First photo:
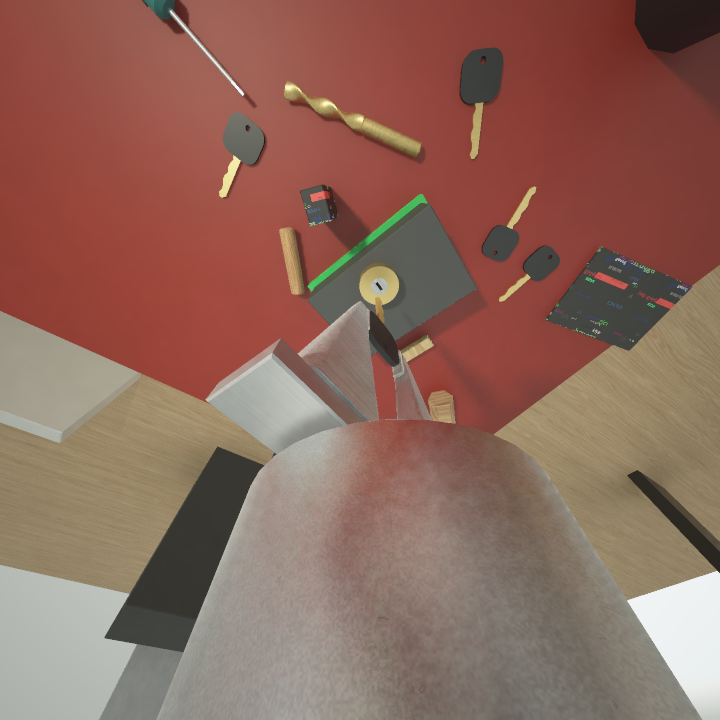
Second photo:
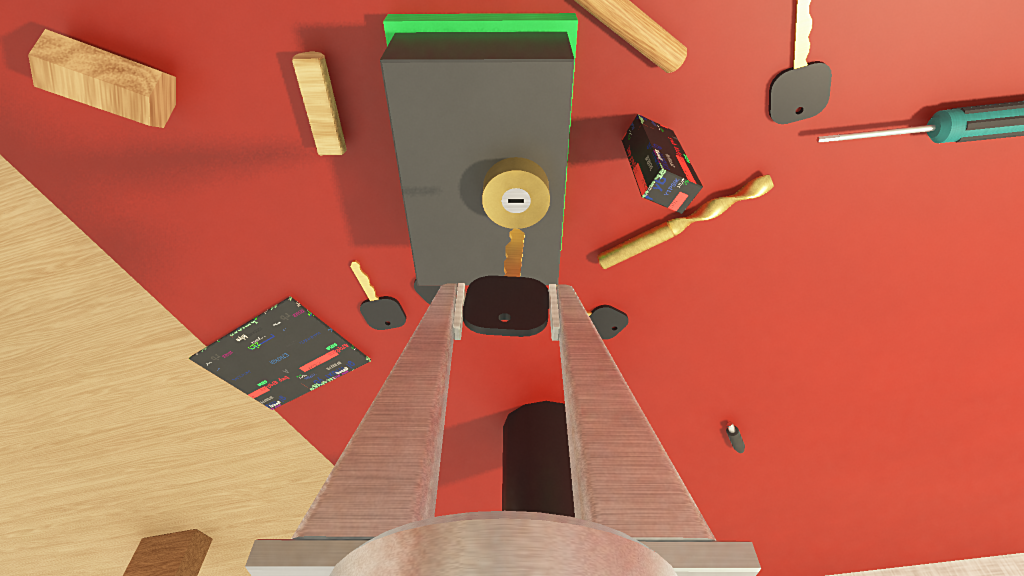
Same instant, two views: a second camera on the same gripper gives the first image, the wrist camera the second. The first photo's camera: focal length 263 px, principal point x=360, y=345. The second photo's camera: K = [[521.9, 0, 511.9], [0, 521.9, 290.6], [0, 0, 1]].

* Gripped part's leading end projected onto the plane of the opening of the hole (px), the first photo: x=377, y=288
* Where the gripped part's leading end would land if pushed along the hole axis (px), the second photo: x=515, y=197
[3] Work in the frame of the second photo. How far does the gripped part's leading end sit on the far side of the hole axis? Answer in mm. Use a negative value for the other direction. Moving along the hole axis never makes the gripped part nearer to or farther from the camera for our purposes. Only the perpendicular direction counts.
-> -2
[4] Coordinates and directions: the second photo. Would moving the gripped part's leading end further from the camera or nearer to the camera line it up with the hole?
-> Further
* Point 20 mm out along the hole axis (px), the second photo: x=516, y=226
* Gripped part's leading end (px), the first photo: x=378, y=299
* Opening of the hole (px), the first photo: x=379, y=286
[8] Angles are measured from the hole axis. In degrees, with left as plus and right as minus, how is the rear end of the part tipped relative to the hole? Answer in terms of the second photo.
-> +4.2°
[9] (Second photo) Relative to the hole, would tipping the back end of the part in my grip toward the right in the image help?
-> Yes
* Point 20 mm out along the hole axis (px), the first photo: x=380, y=294
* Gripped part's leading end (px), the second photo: x=516, y=230
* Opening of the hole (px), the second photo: x=516, y=200
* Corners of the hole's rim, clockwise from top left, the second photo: x=508, y=198, x=524, y=198, x=524, y=202, x=508, y=202
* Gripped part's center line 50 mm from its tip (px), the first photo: x=382, y=340
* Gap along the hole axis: 26 mm
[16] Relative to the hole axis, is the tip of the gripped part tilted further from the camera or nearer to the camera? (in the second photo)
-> Further
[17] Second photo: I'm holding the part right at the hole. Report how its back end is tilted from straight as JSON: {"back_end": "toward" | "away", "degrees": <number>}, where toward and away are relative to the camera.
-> {"back_end": "toward", "degrees": 4.2}
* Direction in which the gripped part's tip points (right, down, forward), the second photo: [0.07, -0.61, 0.79]
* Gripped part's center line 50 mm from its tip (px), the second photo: x=506, y=309
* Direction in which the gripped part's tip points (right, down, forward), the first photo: [0.02, -0.58, 0.82]
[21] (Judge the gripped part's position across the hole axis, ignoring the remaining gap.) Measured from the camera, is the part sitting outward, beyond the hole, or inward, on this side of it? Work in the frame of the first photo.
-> Outward
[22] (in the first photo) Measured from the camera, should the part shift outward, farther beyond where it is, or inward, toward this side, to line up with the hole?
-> Inward
